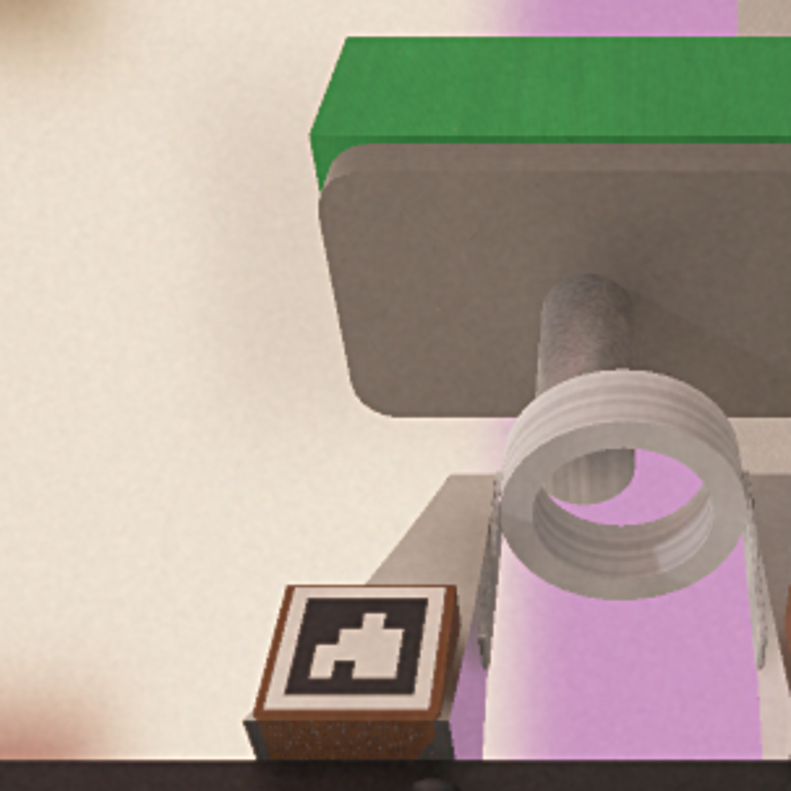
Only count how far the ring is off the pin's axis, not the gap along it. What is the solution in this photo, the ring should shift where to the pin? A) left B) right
A
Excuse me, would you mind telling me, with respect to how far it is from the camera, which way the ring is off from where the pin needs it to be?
Too near the camera
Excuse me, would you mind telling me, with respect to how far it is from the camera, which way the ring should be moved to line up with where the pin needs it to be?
Farther from the camera
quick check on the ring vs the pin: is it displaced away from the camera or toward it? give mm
toward the camera, 5.3 mm
